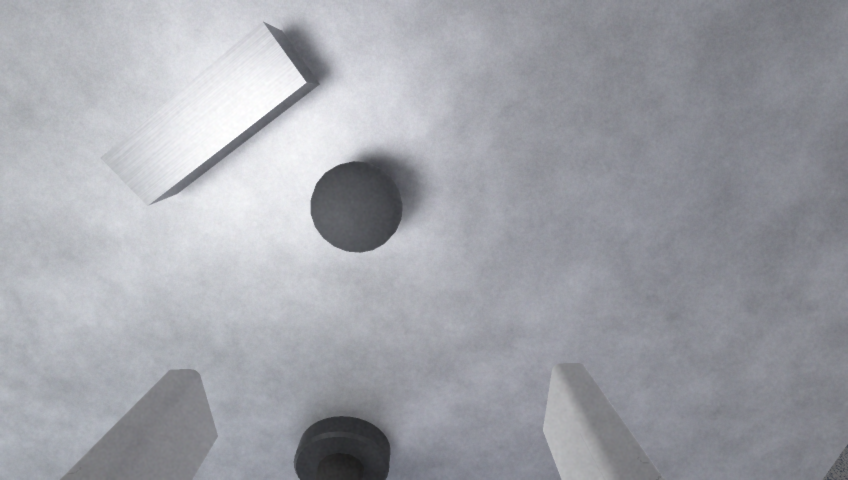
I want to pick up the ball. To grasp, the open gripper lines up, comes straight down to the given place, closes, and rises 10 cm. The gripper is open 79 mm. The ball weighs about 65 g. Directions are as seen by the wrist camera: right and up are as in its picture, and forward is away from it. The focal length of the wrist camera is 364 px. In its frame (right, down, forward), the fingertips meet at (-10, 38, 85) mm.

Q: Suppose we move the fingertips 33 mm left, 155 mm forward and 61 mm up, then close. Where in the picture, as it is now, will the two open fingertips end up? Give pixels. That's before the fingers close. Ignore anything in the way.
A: (297, 206) and (417, 205)

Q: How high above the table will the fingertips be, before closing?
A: 28 mm

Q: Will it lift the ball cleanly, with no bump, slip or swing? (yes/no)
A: yes
